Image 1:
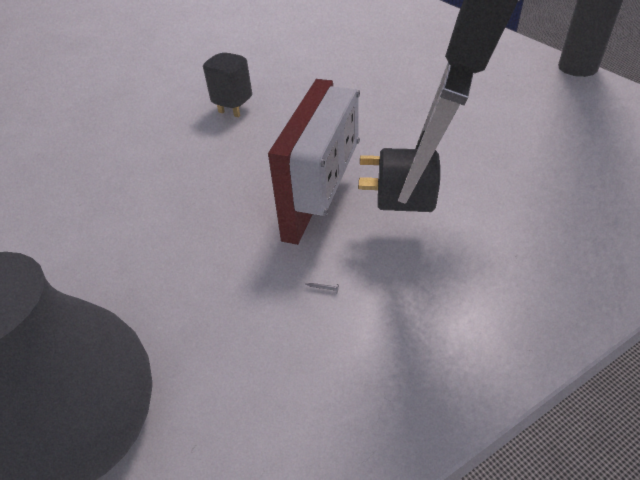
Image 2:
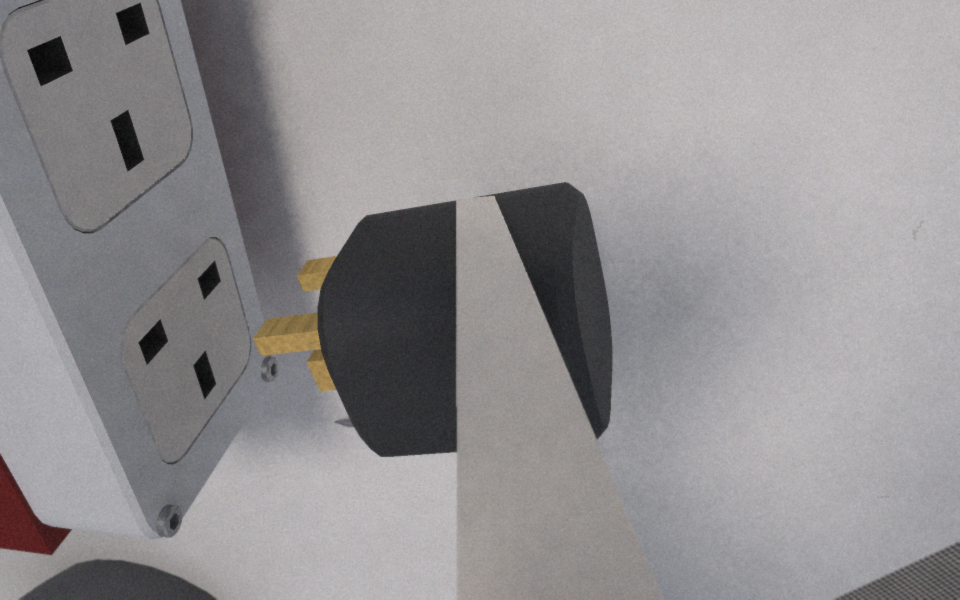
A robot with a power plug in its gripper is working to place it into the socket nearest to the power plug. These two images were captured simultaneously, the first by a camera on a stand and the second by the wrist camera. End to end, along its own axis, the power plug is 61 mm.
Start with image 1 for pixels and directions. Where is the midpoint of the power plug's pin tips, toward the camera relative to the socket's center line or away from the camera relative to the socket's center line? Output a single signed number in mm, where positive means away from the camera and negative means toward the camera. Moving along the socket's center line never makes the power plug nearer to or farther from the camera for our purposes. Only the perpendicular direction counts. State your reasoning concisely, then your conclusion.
Image 1: tip at (358, 178), socket at (332, 170)
Image 2: tip at (301, 342), socket at (195, 346)
Let g be the gap along the axis, d the offset away from image 1's camera, and s the offset downward in image 1
s ≈ 3.0 mm
In image 1 it looks 21.7 mm out along the axis: 0.97 g + 0.25 d = 21.7
In image 2 it looks -2.5 mm across the axis (down is positive): -1.0 d - 0.01 s = -2.5
Solving: g = 21.7 mm, d = 2.5 mm
Answer: 2.5
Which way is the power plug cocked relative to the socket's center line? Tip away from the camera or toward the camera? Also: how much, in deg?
toward, 10°
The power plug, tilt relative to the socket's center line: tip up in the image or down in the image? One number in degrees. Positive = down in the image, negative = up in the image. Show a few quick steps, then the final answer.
Tip at (358, 178)
50 mm back along its center line: (422, 180)
If it were straight, that would be at (421, 188)
The difference has a component of 7.3 px up in the image
At about 1.29 px/mm, that's 7.3 / 1.29 = 5.7 mm
Its rear end leans asin(5.7 / 50) = 7° that way, so its tip points down in the image
Answer: 7
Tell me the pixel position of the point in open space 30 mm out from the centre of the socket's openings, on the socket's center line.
(368, 176)
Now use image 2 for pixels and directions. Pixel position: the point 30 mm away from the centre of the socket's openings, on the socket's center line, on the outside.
(332, 357)
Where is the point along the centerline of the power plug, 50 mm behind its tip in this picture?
(537, 314)
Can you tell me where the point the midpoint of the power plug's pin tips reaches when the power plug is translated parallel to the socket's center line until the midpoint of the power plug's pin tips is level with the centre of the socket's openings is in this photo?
(204, 335)
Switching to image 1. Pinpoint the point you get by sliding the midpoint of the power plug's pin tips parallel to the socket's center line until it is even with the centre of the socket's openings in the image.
(332, 174)
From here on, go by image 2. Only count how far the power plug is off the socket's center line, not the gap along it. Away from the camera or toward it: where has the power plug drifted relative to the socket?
Away from it
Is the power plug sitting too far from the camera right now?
Yes
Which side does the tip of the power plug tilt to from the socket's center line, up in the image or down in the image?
down
